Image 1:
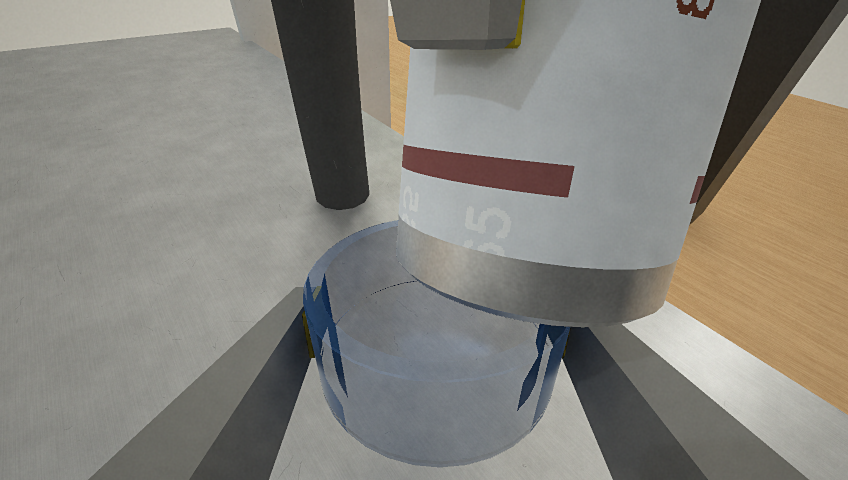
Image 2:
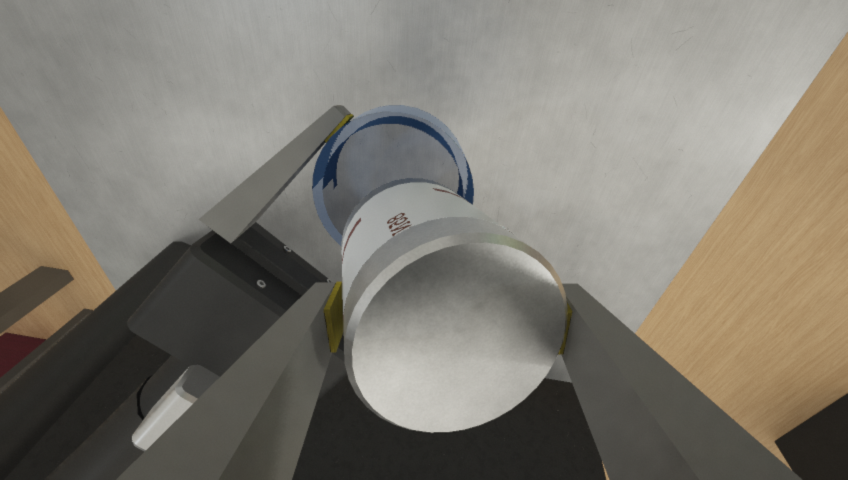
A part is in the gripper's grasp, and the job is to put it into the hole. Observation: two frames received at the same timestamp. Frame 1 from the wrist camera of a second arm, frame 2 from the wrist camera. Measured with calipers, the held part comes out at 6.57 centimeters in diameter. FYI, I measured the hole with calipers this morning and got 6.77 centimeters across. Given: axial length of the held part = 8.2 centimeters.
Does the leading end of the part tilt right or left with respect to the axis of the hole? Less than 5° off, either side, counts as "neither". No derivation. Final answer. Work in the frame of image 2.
Left

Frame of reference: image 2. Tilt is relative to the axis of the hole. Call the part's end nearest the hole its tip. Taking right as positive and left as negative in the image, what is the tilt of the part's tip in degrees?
-12.0°

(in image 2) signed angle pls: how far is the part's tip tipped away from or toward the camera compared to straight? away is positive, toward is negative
+8.0°

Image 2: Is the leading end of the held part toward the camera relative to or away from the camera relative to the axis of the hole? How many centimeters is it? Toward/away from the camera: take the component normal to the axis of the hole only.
Away, 1.95 cm
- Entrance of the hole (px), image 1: [437, 272]
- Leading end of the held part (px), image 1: [518, 266]
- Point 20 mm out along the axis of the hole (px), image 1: [438, 212]
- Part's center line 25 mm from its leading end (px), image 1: [535, 171]
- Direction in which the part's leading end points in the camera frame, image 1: [-0.09, 0.95, 0.29]
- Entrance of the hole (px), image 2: [393, 197]
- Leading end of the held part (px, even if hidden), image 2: [410, 244]
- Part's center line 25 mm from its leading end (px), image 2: [421, 265]
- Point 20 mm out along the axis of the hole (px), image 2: [389, 212]
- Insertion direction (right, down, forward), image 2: [0.01, -0.45, 0.89]
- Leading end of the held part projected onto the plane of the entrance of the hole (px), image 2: [411, 237]
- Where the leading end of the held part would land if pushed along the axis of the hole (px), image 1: [514, 291]
